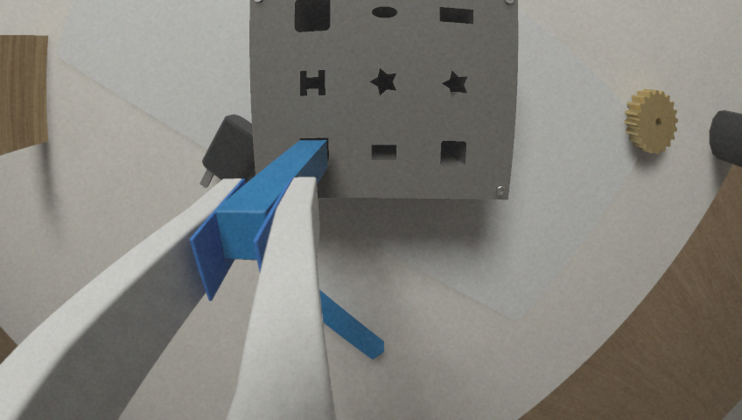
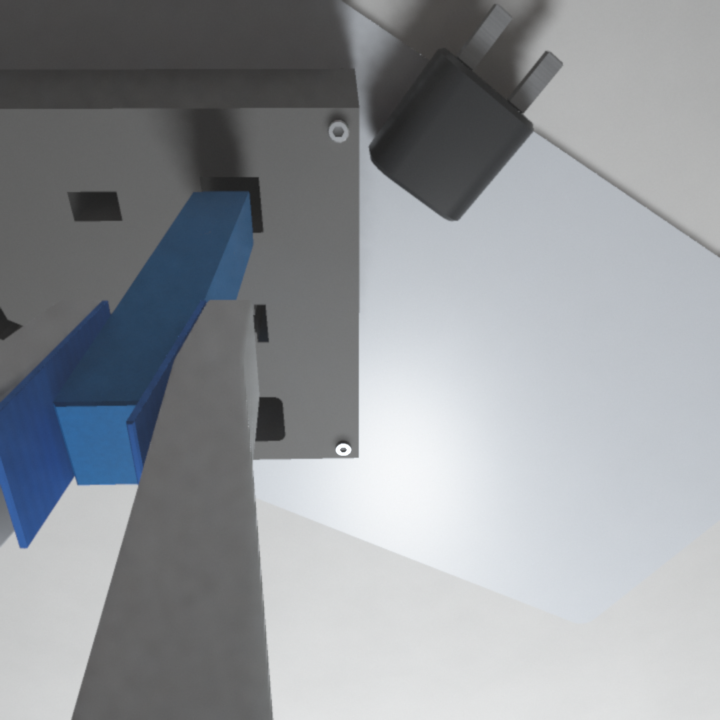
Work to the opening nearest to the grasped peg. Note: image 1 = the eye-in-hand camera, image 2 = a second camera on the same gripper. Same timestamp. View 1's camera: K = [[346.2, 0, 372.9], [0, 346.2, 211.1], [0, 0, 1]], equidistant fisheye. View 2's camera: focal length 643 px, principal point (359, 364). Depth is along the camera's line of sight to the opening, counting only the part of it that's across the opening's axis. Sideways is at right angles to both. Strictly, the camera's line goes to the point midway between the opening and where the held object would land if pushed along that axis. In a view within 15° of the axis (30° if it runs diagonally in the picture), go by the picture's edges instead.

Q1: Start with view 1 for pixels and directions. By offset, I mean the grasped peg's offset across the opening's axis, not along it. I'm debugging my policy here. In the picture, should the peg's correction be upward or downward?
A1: Downward

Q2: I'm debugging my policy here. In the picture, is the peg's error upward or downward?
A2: Upward

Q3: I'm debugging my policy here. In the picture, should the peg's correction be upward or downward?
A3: Downward

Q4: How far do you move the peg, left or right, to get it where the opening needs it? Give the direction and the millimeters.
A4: 1 mm left

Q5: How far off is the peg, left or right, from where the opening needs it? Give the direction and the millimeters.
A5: 1 mm right

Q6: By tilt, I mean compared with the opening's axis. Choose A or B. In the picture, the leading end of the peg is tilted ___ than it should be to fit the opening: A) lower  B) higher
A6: B

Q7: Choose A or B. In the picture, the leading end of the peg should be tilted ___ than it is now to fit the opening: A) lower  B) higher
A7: A

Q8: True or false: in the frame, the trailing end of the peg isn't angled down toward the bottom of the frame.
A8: False
